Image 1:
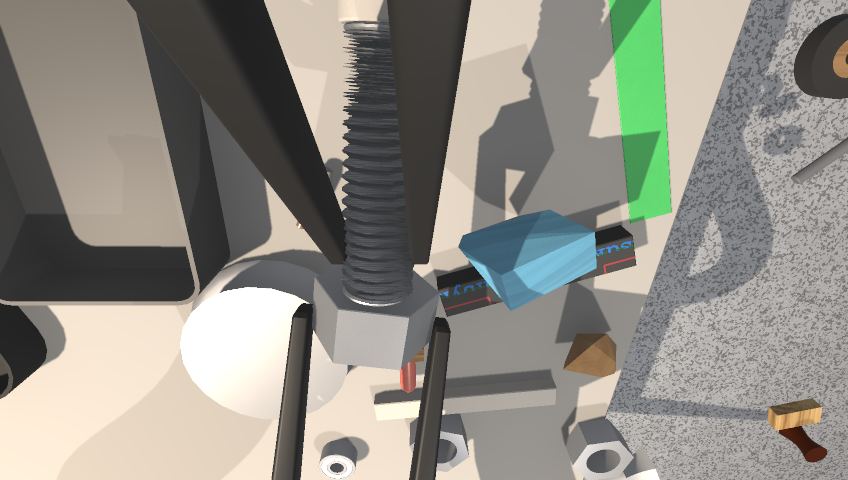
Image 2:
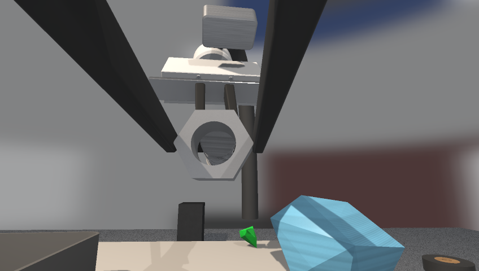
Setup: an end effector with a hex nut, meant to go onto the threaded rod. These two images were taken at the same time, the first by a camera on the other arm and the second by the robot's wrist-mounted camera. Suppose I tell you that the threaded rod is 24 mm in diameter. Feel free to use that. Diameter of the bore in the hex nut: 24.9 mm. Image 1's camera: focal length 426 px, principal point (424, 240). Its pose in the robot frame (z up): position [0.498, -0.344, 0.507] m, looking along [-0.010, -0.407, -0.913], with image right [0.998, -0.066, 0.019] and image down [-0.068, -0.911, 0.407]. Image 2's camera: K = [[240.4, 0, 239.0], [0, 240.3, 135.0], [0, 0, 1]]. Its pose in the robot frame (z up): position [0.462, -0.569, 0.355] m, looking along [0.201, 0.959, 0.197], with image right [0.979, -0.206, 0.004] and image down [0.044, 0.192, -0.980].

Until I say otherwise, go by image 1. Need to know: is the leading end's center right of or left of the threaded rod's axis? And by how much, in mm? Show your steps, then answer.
Leading end at (378, 284), threaded rod at (377, 289)
Gap along the axis ≈ 1.9 mm
Pushed straight on, it lands at (378, 279)
Its miss has a component of 0.6 px right
Scale that way ≈ 2.93 px/mm
Offset = 0.6 / 2.93 = 0.2 mm
Answer: right, 0.2 mm
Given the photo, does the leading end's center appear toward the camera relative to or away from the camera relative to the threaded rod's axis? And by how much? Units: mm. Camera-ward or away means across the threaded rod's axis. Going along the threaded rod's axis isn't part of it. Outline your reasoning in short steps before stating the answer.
Image 1: leading end at (378, 284), threaded rod at (377, 289)
Image 2: leading end at (217, 149), threaded rod at (217, 139)
Let g be the gap along the axis, d the offset away from image 1's camera, and s the offset to the right in image 1
s ≈ 0.2 mm
In image 1 it looks -1.9 mm out along the axis: 0.88 g - 0.47 d = -1.9
In image 2 it looks -6.7 mm out along the axis: 0.23 g - 0.96 d - 0.16 s = -6.7
Solving: g = 1.8 mm, d = 7.4 mm
Answer: away, 7.4 mm
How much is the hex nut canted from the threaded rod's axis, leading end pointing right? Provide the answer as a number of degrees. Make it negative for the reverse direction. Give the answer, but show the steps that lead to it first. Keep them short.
Leading end at (378, 284)
20 mm back along its center line: (371, 332)
If it were straight, that would be at (376, 332)
The difference has a component of 4.4 px left
At about 2.72 px/mm, that's 4.4 / 2.72 = 1.6 mm
Its back end leans asin(1.6 / 20) = 5° that way, so its leading end points right
Answer: +5
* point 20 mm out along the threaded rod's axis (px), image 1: (375, 340)
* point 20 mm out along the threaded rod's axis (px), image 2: (217, 130)
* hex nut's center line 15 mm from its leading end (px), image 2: (214, 144)
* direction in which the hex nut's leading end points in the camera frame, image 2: [0.01, 0.24, 0.97]
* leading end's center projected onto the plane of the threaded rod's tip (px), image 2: (217, 150)
